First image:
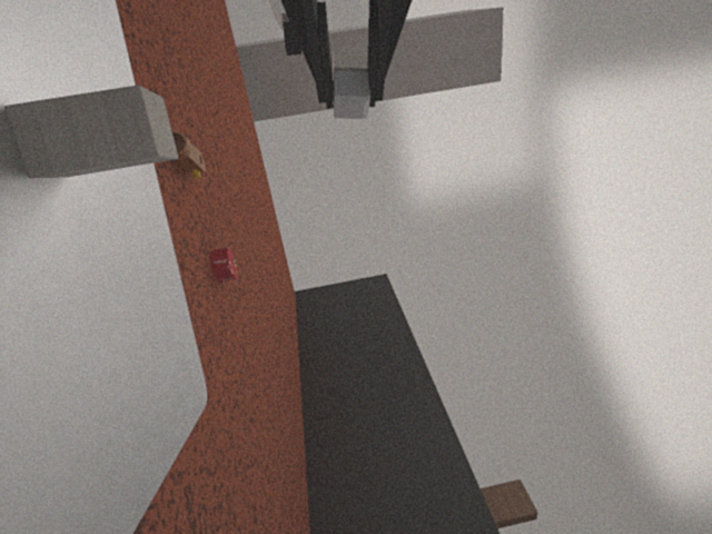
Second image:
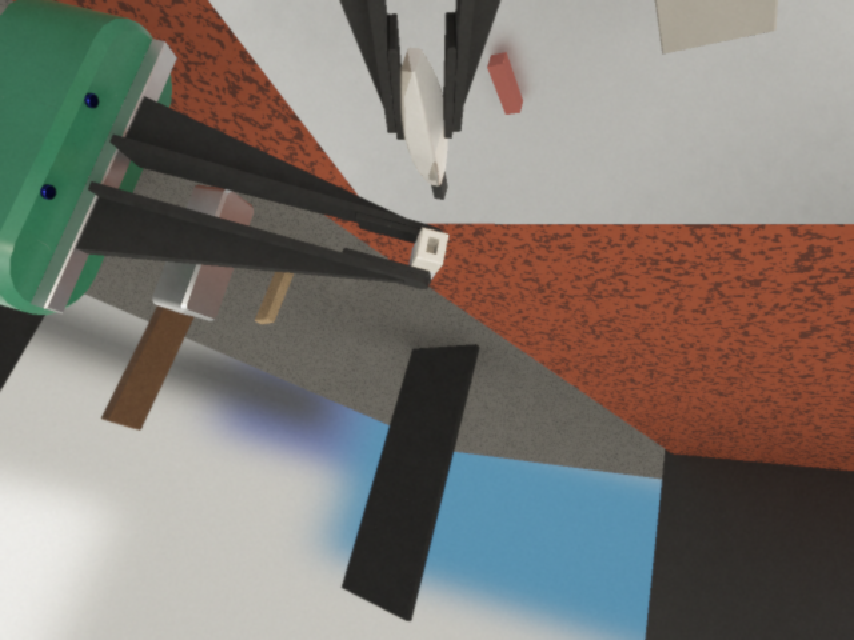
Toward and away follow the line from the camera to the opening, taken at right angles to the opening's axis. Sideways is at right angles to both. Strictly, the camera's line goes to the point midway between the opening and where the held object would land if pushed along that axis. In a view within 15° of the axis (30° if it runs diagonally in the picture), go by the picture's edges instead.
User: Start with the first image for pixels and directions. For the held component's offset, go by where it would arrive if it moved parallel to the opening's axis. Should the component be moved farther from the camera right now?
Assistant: Yes
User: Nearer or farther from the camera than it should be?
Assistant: nearer
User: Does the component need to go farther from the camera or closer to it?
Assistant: Farther from the camera, by 1.2 mm.
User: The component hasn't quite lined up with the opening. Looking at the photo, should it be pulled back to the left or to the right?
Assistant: It should be pulled back to the right.
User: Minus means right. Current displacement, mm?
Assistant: 17.2 mm
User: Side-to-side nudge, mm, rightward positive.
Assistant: 17.2 mm
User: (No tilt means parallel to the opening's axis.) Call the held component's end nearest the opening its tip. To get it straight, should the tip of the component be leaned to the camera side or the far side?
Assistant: Lean it 20° to the camera side.
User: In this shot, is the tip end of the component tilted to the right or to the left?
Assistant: It's tilted to the right.
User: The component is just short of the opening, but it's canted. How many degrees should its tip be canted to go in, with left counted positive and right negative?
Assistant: +5°
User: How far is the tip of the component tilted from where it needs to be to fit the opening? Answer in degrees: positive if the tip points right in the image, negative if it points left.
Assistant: +5°
